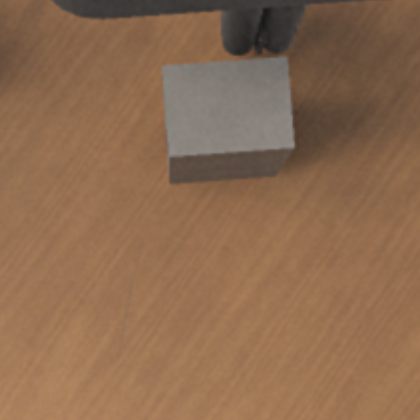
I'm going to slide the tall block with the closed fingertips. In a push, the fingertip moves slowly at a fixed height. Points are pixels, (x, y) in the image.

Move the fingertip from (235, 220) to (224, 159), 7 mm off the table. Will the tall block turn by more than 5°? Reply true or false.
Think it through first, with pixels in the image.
In the image, it goes mostly up.
The center of mass is at (223, 125). Projected to the push's height, it's at (220, 139).
The push's line passes through the center of mass.
Pushing up, through the center of mass, slides it with almost no turn.
Answer: false
